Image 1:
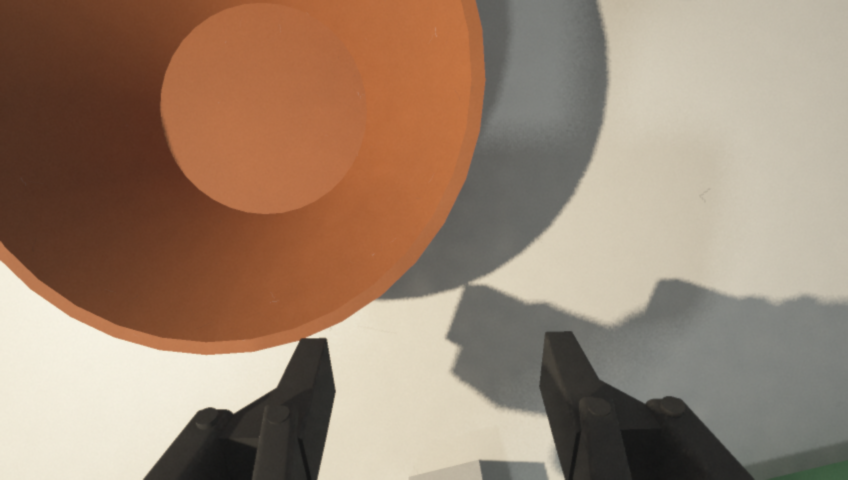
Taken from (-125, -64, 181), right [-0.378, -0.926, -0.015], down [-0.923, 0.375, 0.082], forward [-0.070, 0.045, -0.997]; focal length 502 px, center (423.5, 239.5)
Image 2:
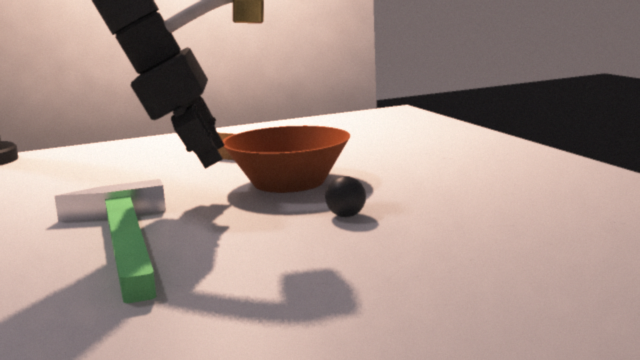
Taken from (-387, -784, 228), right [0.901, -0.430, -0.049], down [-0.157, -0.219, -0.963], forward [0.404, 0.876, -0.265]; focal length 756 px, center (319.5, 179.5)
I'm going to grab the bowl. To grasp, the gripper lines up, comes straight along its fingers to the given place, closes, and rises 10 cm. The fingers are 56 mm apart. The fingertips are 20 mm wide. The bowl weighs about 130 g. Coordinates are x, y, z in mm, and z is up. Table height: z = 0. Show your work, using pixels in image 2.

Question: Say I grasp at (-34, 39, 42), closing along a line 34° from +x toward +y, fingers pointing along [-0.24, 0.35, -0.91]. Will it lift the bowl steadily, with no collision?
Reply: Open fingertips: (285, 137) and (310, 128)
Their height above the table: 42 mm
Way in: clear.
The fingers overlap it by 15 mm from their tips.
Width at the pads: 14 mm
Once gripped, the pads press on it about 20° from head-on.
Weight: about 130 g
Center of mass: (287, 163)
That's more twist than the pads can resist.
Answer: No.
